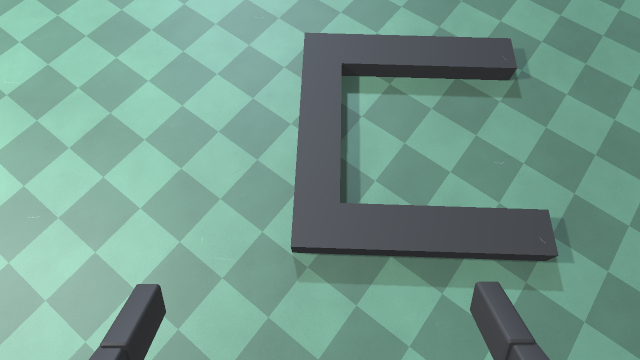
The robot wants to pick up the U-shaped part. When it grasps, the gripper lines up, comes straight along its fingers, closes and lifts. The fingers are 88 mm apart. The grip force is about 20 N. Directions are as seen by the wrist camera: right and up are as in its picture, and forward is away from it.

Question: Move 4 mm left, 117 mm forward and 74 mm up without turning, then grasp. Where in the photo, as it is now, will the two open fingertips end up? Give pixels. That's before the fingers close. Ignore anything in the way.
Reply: (236, 110) and (388, 109)

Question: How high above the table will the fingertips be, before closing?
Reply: 28 mm

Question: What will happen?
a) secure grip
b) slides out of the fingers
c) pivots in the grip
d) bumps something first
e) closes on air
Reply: e

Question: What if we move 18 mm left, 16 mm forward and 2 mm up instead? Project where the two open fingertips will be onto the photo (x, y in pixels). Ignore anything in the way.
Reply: (128, 277) and (398, 275)
